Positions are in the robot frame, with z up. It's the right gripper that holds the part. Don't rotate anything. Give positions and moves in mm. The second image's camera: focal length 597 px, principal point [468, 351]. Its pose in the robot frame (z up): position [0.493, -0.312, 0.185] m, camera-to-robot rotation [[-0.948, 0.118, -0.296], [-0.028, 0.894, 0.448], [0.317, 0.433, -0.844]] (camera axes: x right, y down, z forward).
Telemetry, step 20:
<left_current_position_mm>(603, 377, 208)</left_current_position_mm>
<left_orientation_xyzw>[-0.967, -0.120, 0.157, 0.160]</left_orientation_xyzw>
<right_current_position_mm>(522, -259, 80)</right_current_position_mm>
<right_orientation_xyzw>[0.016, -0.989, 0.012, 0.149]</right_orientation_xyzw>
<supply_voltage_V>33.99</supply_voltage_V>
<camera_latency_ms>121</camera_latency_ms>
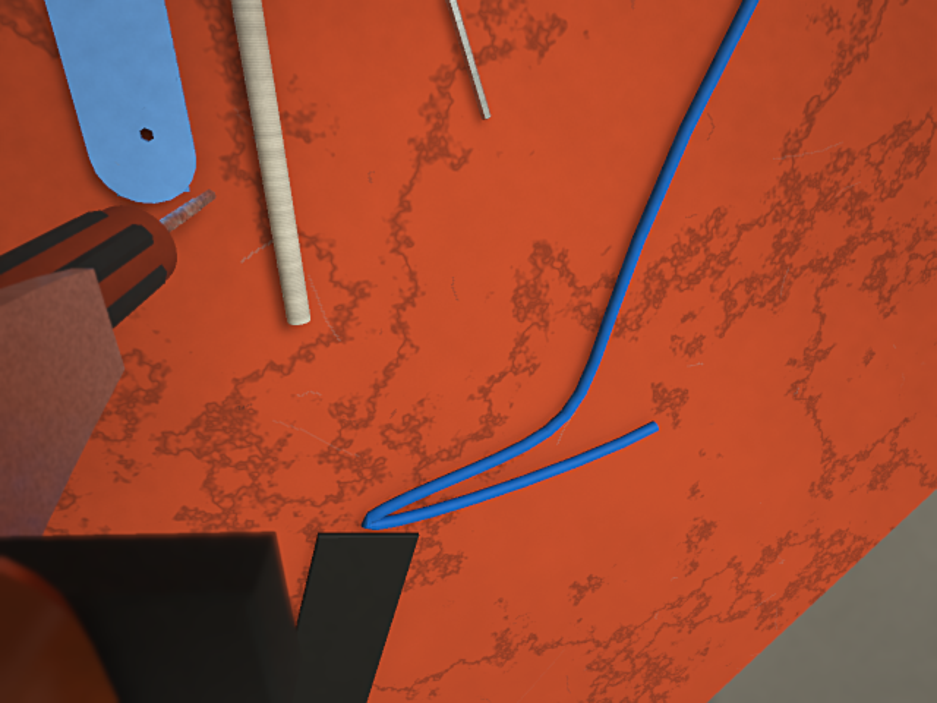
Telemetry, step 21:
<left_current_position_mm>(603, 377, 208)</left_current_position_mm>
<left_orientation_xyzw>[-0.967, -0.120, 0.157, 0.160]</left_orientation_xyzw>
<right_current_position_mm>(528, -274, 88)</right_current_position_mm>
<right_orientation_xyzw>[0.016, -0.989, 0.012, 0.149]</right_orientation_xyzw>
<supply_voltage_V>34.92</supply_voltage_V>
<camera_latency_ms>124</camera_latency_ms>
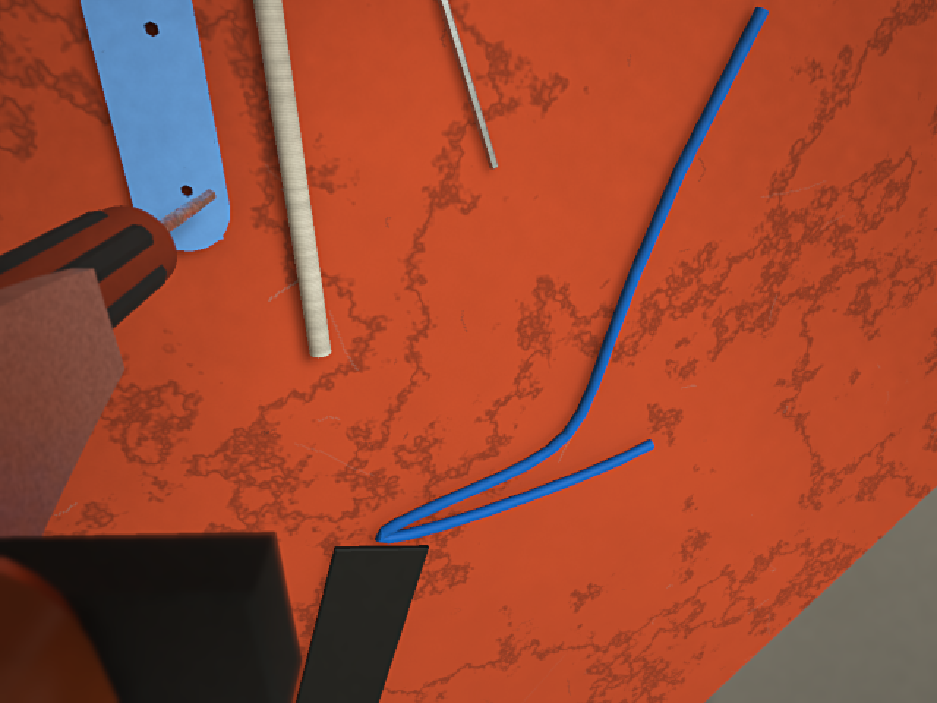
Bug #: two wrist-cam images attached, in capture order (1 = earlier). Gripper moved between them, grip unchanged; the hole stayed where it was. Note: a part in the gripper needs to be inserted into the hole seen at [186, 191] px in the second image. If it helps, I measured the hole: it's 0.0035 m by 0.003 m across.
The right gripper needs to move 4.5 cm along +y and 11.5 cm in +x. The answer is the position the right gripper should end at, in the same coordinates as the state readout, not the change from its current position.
(643, -229, 88)
